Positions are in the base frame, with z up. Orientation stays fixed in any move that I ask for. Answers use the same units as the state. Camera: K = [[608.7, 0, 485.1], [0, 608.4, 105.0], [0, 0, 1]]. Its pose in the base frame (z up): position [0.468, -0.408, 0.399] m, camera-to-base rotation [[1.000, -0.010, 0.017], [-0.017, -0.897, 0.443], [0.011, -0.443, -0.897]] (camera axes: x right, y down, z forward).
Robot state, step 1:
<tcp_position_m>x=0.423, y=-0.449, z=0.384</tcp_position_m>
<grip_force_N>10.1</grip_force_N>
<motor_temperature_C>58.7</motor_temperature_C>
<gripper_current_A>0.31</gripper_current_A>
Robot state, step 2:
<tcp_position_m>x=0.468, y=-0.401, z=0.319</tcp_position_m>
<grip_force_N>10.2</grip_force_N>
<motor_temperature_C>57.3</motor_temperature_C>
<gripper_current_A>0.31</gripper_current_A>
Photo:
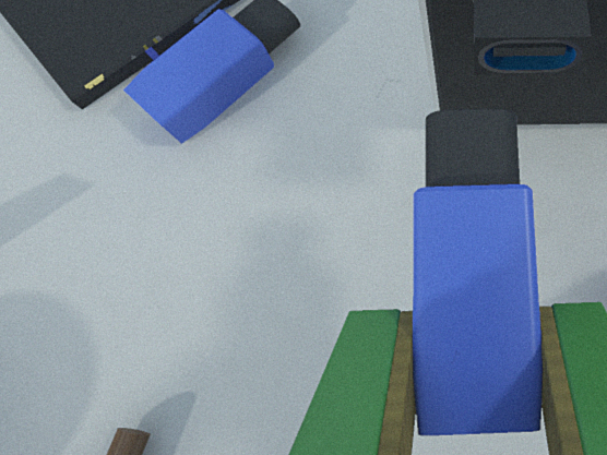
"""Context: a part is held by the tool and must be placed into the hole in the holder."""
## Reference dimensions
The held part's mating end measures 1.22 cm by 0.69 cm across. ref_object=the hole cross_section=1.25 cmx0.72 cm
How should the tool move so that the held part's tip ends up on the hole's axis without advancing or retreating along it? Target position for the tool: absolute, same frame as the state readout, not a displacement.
x=0.476, y=-0.401, z=0.322

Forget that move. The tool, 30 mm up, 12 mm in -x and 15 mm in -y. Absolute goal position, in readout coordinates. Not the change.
x=0.456, y=-0.416, z=0.349

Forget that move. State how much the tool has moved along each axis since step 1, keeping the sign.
x=0.045, y=0.048, z=-0.065

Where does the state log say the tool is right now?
x=0.468, y=-0.401, z=0.319
